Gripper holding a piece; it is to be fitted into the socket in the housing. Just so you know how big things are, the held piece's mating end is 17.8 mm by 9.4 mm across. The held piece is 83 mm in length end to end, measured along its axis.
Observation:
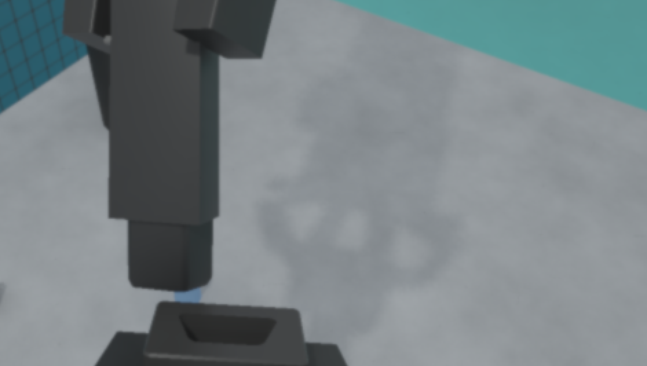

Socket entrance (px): (227, 329)
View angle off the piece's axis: 75°
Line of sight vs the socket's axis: 60°
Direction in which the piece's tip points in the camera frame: [-0.02, 0.98, 0.18]
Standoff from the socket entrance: 1.5 mm
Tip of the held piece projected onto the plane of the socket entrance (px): (164, 291)
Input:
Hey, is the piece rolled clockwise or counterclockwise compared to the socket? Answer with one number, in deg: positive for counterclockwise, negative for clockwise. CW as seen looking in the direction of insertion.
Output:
-15
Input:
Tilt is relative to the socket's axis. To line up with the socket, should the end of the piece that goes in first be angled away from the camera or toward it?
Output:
away
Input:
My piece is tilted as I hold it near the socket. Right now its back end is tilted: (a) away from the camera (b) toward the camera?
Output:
a
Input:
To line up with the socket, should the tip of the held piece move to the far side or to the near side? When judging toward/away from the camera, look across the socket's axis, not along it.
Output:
Near side
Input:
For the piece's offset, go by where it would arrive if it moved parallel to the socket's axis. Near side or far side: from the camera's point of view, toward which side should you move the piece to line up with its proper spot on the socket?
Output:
Near side
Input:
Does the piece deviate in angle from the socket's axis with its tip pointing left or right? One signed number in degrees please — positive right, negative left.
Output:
1
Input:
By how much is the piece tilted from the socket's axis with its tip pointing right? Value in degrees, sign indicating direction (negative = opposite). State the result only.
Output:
1
